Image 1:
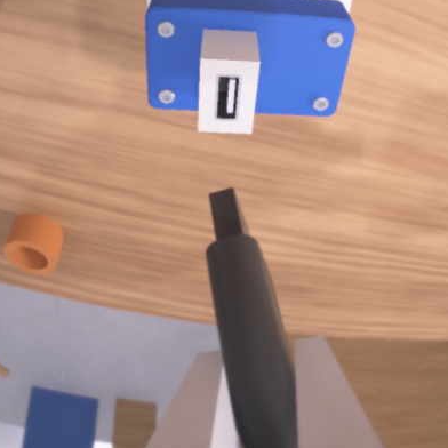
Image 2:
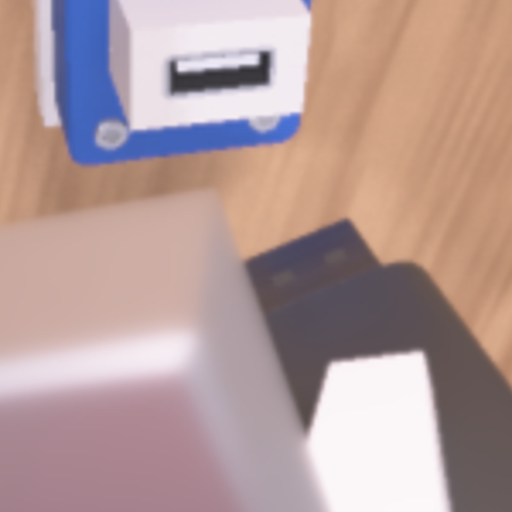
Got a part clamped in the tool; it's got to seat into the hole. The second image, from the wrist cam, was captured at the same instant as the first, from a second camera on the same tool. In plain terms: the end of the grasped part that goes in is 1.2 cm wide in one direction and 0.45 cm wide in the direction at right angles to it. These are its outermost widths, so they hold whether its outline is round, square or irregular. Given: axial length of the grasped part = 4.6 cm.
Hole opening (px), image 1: (227, 98)
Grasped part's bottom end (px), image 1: (229, 210)
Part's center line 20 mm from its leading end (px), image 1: (249, 308)
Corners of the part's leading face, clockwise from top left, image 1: (207, 192), (233, 185), (248, 226), (225, 232)
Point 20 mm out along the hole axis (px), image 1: (228, 154)
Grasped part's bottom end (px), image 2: (297, 256)
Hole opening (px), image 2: (219, 72)
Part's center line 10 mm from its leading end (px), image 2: (329, 309)
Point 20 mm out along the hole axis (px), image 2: (263, 164)
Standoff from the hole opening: 3.62 cm
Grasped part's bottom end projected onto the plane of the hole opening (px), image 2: (212, 73)
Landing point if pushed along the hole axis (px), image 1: (227, 95)
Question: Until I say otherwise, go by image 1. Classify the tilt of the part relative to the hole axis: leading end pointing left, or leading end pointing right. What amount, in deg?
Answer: 8° left
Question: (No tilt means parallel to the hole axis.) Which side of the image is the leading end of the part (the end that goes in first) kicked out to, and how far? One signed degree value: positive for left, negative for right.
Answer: 8°
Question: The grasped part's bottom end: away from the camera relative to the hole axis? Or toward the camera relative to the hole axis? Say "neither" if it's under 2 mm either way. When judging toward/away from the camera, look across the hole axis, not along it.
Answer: neither
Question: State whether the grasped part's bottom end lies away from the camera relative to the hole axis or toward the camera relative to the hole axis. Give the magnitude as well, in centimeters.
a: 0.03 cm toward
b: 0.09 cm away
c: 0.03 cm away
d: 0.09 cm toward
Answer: d
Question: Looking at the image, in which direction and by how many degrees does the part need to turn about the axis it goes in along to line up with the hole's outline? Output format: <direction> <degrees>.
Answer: clockwise 18
